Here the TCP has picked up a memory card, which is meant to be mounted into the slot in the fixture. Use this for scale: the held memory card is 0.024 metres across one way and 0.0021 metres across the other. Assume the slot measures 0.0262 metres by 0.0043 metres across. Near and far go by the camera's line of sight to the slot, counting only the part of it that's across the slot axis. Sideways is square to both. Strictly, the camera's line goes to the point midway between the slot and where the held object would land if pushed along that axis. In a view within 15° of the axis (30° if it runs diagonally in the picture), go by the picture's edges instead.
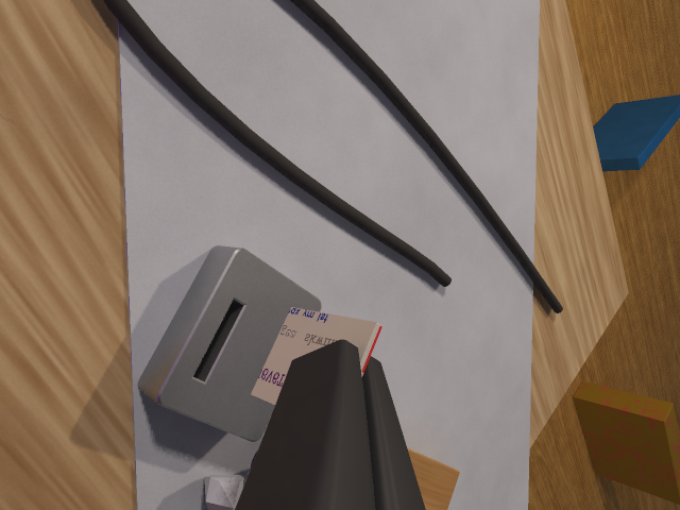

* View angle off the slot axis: 31°
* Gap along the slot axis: 36 mm

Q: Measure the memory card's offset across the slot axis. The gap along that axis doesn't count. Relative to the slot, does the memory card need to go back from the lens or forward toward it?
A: Back from the lens, 6 mm.

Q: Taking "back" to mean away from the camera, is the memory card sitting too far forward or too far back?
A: too far forward
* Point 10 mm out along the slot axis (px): (236, 346)
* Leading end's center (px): (274, 351)
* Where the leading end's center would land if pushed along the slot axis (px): (207, 327)
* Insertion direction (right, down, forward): [-0.65, -0.06, 0.76]
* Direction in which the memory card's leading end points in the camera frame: [-0.65, -0.02, 0.76]

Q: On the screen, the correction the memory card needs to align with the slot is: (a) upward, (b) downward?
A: (b) downward
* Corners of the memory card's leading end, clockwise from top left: (290, 306), (296, 310), (256, 397), (250, 394)
